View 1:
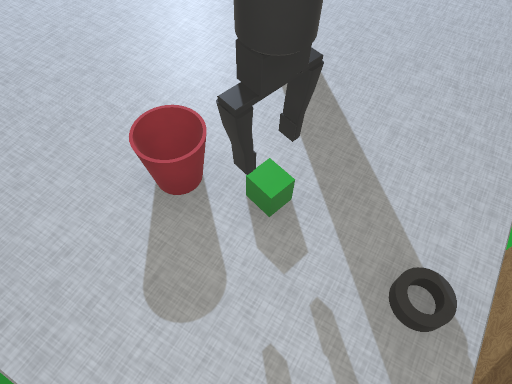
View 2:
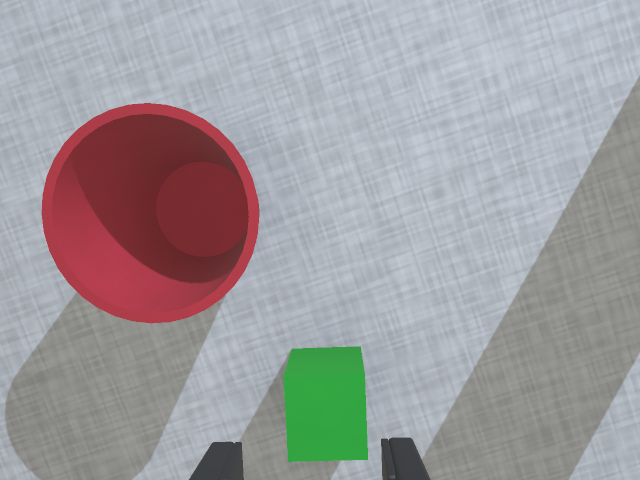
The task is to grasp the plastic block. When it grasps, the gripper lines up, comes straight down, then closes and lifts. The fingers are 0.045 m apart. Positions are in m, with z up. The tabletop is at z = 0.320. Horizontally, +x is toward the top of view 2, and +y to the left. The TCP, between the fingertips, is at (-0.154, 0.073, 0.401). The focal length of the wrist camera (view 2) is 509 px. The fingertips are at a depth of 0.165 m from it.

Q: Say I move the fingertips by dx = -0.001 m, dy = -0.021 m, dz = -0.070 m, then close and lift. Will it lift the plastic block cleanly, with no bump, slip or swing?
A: No

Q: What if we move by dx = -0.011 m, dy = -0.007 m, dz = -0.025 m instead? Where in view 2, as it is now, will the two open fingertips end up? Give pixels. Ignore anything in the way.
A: (273, 459) and (393, 456)

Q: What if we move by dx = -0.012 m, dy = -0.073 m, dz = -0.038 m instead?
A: (444, 449) and (559, 447)

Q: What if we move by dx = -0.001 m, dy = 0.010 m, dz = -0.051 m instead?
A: (241, 407) and (346, 404)

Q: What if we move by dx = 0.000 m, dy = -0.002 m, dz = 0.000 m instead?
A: (250, 468) and (389, 465)
